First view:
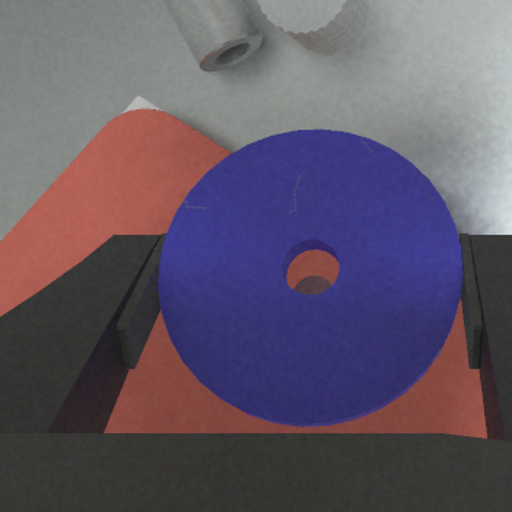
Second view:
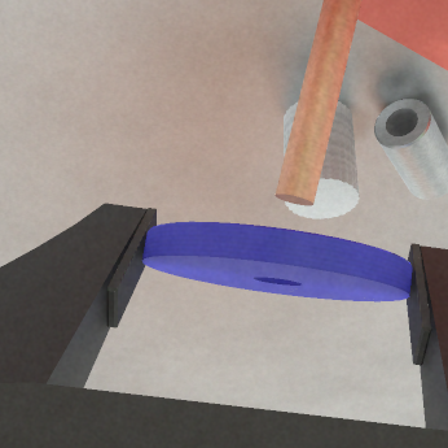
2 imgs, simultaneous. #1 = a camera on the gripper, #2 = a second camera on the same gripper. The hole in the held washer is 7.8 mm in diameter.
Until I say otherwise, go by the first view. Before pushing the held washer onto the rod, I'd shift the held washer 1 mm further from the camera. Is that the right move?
Not yet. That move goes the wrong way. Swing the held washer's back end 6° to the right, pivoting on its leading end. Move the held washer 1 mm nearer to the camera. Then guide it straight on.
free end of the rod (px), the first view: (314, 295)
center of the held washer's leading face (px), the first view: (314, 275)
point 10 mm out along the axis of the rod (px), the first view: (314, 277)
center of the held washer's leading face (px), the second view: (281, 251)
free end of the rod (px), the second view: (294, 199)
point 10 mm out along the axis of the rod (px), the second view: (279, 260)
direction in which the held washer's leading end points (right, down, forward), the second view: [0.12, -0.96, 0.24]
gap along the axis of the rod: 9 mm
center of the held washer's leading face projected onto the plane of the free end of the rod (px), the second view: (294, 200)
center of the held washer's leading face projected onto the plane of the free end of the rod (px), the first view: (314, 291)
